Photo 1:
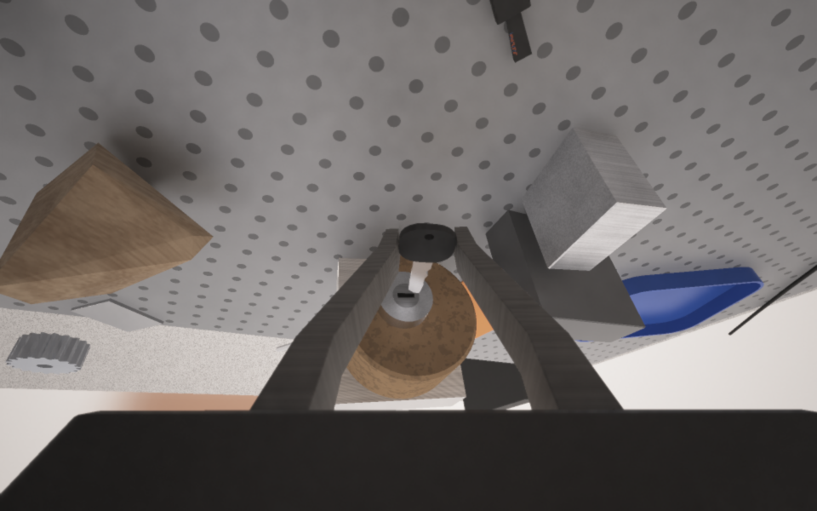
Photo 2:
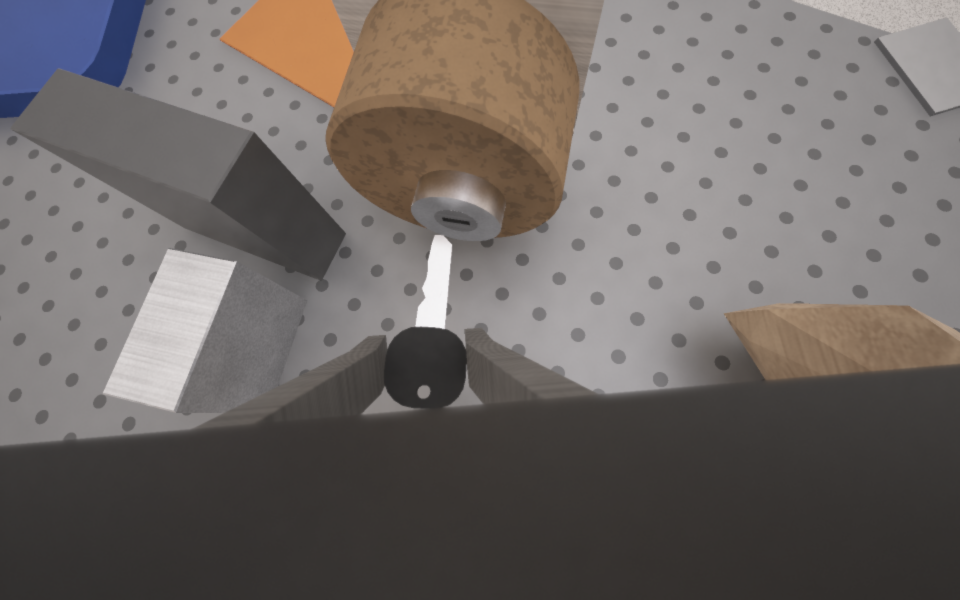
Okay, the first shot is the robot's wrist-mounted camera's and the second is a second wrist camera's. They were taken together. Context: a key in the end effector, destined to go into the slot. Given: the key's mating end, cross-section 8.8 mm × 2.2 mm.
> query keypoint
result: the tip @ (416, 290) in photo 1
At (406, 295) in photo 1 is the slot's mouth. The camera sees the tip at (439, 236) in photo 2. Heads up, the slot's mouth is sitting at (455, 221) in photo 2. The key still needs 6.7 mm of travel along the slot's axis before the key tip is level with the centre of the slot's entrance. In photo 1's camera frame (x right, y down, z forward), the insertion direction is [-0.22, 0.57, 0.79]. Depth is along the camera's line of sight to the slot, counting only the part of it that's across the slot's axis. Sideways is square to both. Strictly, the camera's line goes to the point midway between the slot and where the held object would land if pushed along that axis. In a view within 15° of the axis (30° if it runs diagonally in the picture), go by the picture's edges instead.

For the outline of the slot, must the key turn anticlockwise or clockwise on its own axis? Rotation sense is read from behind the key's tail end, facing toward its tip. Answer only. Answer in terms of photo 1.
Anticlockwise
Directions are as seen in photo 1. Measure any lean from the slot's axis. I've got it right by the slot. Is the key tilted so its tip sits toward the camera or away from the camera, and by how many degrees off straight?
Tip away from the camera, 5°
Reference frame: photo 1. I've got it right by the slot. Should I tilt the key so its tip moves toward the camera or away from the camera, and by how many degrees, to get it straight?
Tip toward the camera, 5°
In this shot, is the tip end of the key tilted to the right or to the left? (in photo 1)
It's tilted to the right.
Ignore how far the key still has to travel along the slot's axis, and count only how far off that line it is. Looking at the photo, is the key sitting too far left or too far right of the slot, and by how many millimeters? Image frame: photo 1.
Too far right, 4.0 mm
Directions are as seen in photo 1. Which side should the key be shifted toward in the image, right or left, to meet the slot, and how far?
Left, 4.0 mm
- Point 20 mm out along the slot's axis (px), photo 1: (414, 276)
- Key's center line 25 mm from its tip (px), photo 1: (421, 266)
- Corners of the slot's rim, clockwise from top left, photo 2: (441, 217), (469, 221), (470, 225), (442, 220)
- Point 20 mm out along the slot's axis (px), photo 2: (442, 277)
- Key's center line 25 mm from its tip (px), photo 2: (431, 310)
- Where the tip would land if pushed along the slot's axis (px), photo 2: (443, 218)
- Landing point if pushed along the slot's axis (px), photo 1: (413, 296)
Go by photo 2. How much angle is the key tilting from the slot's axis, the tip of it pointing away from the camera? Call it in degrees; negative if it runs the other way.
3
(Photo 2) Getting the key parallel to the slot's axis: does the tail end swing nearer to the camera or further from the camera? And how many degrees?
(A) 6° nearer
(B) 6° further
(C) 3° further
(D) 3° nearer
C
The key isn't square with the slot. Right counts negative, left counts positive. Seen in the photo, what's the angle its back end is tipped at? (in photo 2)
-8°
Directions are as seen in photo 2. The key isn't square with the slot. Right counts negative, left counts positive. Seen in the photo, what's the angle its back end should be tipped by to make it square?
8°
